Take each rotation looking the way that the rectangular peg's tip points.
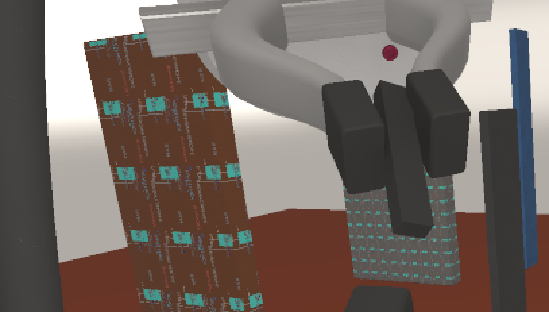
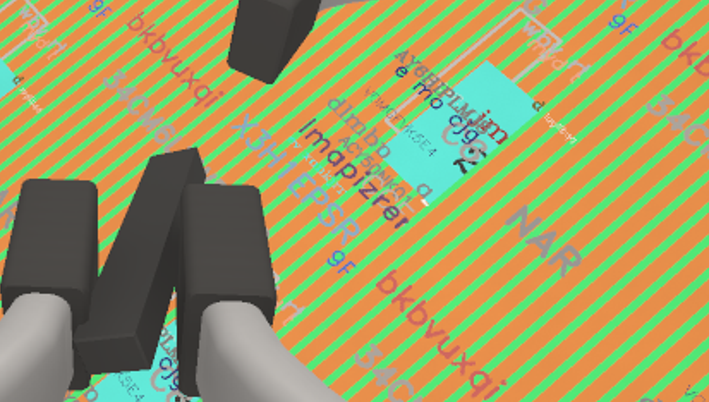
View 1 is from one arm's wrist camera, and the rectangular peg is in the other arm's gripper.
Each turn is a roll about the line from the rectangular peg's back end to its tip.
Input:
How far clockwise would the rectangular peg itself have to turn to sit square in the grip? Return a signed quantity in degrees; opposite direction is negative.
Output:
20
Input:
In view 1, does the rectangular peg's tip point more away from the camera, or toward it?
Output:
Toward
